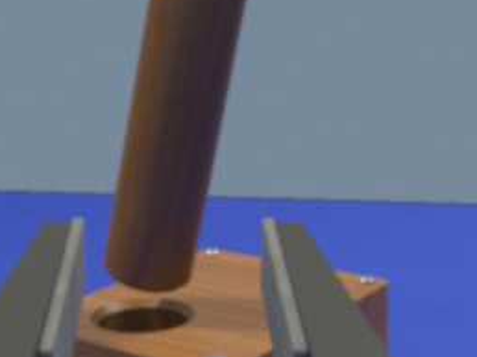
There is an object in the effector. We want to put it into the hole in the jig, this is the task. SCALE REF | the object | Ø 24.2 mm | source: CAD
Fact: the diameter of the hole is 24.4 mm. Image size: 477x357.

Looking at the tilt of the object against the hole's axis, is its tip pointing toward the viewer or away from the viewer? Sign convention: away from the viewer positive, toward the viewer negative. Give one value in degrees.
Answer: +7

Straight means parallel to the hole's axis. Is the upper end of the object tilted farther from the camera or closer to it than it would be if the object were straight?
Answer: closer

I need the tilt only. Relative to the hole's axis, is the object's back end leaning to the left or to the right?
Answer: right

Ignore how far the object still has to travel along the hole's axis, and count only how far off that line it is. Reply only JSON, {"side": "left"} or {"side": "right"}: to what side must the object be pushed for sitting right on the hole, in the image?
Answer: {"side": "left"}

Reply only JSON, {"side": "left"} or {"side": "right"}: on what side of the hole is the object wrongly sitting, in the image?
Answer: {"side": "right"}

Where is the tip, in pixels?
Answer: x=146, y=276

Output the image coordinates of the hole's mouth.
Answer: x=142, y=314

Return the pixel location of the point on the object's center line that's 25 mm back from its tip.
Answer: x=162, y=189

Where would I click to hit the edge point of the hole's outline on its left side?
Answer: x=97, y=316

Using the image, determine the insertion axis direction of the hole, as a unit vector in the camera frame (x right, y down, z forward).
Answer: [0.03, 0.99, 0.15]

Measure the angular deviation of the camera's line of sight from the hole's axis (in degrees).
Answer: 71

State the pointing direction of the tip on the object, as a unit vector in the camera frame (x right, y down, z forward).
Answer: [-0.18, 0.95, 0.25]

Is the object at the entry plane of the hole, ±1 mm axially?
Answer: no

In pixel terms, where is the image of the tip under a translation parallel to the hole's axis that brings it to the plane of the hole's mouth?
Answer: x=147, y=312

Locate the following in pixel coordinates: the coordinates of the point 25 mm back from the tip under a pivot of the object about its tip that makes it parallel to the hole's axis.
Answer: x=142, y=185

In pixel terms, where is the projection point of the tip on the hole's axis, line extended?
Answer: x=141, y=278
